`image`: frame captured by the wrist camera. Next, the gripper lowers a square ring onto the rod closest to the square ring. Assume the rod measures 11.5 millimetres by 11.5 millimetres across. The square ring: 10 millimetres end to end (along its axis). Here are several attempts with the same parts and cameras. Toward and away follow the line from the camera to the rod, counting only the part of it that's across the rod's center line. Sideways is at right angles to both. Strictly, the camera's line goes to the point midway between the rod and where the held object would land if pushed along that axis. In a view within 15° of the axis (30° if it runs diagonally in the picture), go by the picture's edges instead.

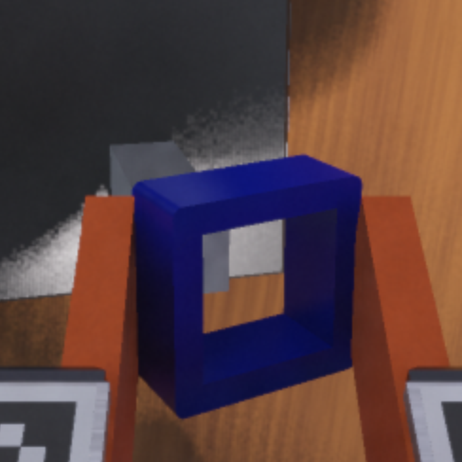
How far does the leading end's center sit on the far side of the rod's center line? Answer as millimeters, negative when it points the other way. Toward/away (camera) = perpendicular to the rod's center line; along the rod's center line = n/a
-7.9
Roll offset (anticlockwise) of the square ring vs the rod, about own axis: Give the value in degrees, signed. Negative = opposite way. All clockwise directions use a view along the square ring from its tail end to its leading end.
0
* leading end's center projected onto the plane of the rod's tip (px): (183, 199)
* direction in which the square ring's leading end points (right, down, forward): [-0.48, -0.21, 0.85]

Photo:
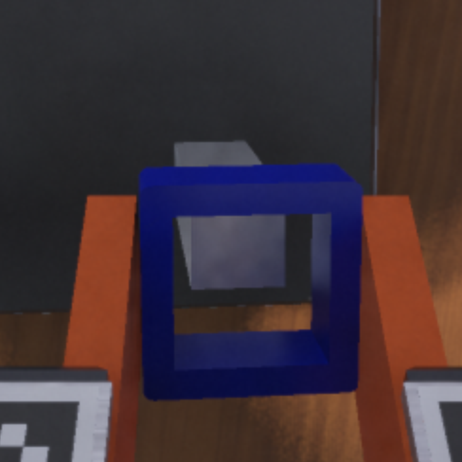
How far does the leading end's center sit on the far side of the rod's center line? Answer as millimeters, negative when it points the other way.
0.4
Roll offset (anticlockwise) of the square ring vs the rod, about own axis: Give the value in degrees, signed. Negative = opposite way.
0
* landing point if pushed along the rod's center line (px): (234, 247)
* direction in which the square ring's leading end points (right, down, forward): [-0.08, -0.14, 0.99]
